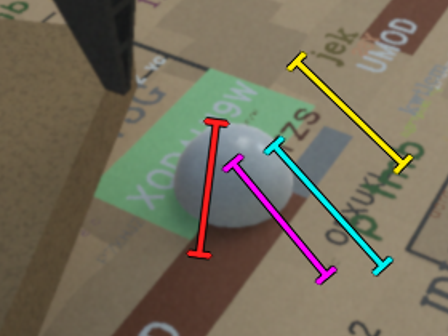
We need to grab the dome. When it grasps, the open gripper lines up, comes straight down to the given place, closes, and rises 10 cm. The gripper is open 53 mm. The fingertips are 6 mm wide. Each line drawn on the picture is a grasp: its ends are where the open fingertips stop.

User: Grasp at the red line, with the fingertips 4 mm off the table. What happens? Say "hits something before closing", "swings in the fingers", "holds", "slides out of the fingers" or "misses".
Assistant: holds
